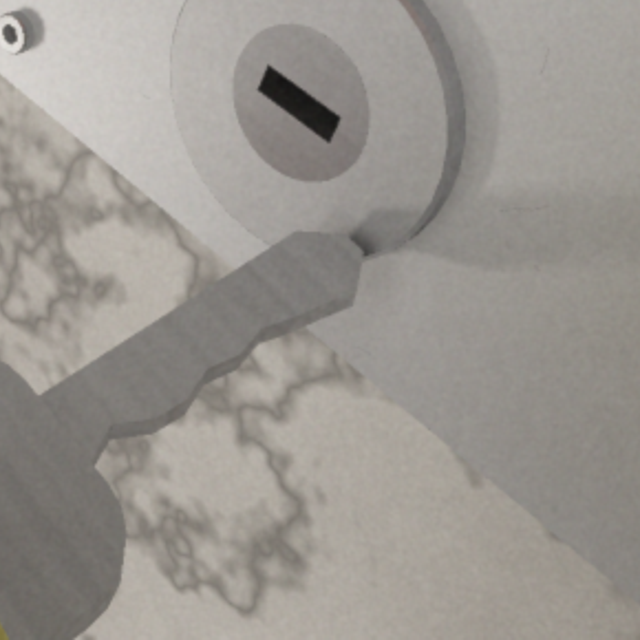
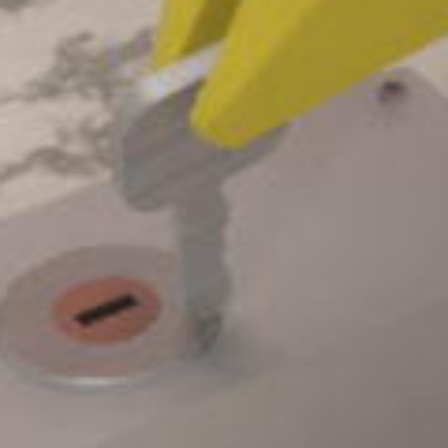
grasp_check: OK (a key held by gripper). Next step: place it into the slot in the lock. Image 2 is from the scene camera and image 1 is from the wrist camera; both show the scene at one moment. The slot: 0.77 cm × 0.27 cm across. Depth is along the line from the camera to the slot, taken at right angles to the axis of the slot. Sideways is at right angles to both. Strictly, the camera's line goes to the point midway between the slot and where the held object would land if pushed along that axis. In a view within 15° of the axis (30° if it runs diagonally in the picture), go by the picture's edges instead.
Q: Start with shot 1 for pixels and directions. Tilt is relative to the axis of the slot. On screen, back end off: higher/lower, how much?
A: Lower, 3°
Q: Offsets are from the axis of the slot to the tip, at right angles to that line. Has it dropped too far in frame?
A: Yes
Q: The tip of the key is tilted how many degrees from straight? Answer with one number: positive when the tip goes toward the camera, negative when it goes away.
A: +20°
